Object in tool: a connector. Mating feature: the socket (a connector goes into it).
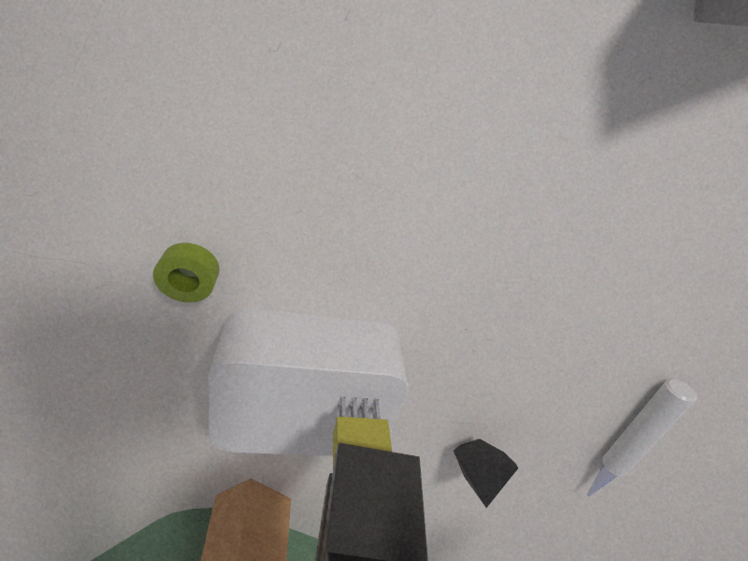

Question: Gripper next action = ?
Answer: It's lined up and straight, so push it straight in.
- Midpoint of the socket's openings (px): (358, 403)
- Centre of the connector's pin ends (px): (358, 403)
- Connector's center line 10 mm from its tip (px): (360, 432)
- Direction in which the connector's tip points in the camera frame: [-0.08, -0.59, 0.80]

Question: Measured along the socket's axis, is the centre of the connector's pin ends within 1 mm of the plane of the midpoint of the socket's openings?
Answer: Yes
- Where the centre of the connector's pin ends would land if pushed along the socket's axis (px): (358, 403)
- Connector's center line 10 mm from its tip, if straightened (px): (360, 432)
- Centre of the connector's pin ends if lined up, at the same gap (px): (358, 403)
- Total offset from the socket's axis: 0.0002 m
